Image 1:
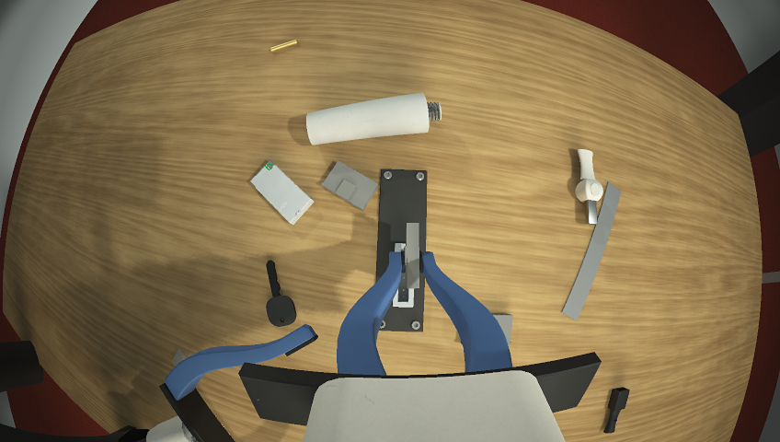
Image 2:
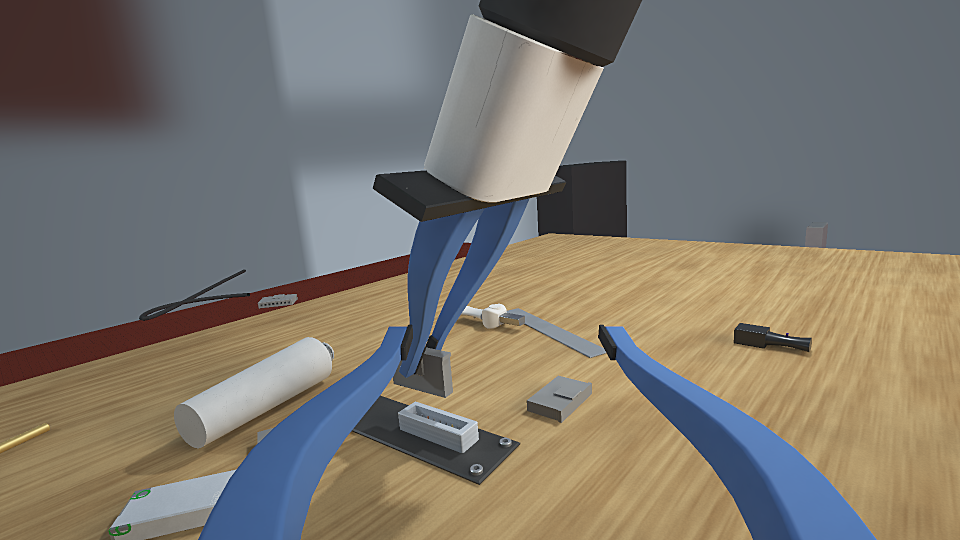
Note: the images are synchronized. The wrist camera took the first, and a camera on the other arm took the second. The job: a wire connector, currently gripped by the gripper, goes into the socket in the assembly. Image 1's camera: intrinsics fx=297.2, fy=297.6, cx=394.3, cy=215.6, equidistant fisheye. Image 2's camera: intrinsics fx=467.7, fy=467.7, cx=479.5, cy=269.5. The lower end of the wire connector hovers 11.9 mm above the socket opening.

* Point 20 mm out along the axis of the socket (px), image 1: (405, 275)
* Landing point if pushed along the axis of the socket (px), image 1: (409, 258)
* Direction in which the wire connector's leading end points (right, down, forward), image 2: [0.07, 0.97, 0.22]
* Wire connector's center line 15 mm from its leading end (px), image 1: (412, 256)
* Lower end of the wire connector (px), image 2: (422, 388)
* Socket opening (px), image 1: (404, 275)
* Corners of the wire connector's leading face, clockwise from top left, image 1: (405, 229), (415, 229), (416, 285), (405, 285)
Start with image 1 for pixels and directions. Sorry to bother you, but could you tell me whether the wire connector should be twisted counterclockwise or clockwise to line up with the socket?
Clockwise
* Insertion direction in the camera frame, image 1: [0.00, 0.19, 0.98]
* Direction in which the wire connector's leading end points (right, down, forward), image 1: [0.00, 0.19, 0.98]
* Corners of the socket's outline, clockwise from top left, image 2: (406, 411), (415, 405), (468, 422), (459, 429)
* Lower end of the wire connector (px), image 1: (410, 257)
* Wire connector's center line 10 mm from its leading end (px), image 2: (420, 371)
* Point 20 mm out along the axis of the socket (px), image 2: (432, 381)
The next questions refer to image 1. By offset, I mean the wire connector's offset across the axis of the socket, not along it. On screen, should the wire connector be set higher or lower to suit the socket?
lower
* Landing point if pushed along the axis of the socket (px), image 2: (424, 408)
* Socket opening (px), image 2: (436, 416)
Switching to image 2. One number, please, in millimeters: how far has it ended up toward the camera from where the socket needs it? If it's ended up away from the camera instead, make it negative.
-10.8 mm
